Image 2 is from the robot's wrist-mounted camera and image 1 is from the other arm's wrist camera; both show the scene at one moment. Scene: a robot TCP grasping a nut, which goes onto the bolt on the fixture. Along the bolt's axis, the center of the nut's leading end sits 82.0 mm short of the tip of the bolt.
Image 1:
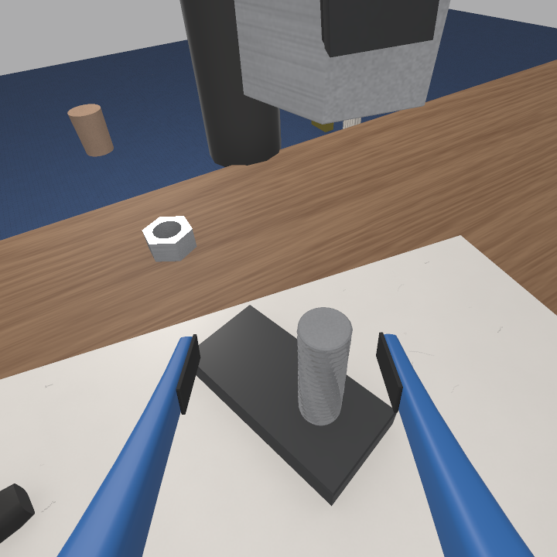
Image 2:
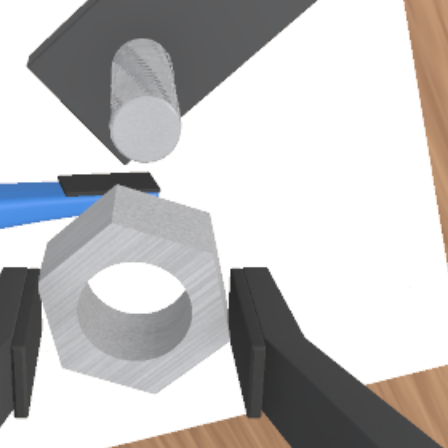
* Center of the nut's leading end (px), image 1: x=336, y=80
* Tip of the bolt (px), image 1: x=324, y=326
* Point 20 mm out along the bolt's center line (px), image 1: x=327, y=287
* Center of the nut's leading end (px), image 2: x=137, y=268
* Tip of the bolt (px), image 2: x=146, y=130
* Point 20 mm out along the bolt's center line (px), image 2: x=147, y=158
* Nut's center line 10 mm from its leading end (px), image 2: x=135, y=293
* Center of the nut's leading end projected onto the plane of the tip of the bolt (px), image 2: x=132, y=125
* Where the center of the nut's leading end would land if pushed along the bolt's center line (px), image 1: x=322, y=335
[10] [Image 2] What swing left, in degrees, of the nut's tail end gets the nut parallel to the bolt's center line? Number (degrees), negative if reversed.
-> -3.0
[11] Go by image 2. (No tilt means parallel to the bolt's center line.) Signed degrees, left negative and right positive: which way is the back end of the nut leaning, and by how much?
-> -3.0°
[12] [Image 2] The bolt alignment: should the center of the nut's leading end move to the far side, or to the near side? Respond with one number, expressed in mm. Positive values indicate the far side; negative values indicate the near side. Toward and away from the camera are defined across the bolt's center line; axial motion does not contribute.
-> +1.6
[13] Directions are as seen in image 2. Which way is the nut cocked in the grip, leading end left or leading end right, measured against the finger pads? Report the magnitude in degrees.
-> Right, 3.0°
